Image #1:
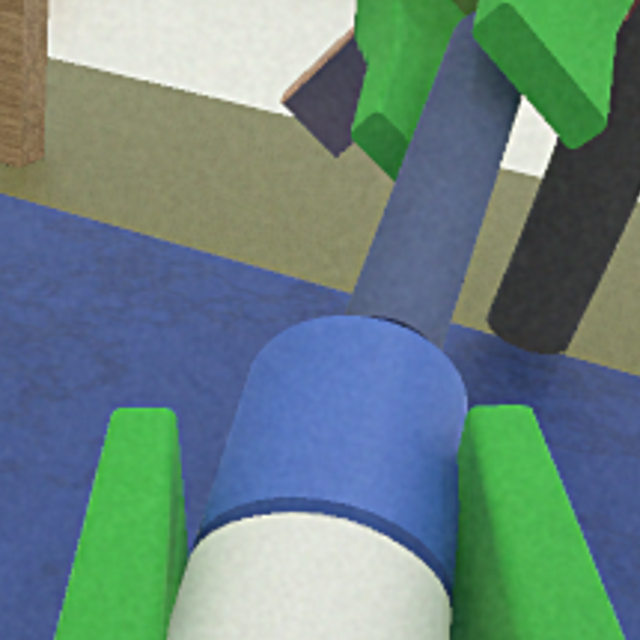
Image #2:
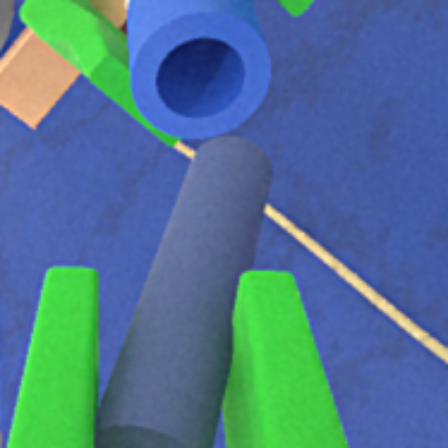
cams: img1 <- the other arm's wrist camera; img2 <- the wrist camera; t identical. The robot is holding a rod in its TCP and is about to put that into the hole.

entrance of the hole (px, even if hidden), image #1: [354, 404]
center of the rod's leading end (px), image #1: [386, 350]
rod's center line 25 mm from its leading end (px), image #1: [438, 201]
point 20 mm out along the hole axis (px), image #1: [377, 289]
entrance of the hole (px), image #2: [200, 79]
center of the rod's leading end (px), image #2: [230, 172]
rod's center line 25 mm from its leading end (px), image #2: [200, 273]
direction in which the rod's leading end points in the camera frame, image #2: [0.28, -0.64, 0.71]
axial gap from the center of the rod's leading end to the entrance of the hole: 17.3 mm
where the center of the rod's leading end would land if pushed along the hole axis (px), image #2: [218, 111]
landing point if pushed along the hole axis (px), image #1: [368, 452]
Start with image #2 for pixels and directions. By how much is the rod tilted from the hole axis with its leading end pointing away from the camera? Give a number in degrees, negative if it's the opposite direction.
+8.0
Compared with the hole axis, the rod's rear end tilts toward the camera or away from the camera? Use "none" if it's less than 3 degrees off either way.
toward
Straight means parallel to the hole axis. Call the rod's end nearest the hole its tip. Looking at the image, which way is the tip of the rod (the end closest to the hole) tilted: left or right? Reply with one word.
right
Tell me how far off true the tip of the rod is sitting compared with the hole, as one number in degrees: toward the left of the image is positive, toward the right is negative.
-14.6°
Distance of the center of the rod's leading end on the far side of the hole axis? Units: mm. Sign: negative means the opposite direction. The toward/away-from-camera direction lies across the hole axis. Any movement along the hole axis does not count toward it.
+6.7
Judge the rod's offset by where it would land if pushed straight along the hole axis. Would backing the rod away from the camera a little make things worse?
Yes
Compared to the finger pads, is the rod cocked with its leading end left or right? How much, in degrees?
14.4 degrees right
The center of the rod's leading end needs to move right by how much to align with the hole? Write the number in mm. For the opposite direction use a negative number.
-1.8
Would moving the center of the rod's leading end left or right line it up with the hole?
left
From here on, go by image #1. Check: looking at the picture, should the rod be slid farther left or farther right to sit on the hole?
Farther left
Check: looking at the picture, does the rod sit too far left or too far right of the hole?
Too far right
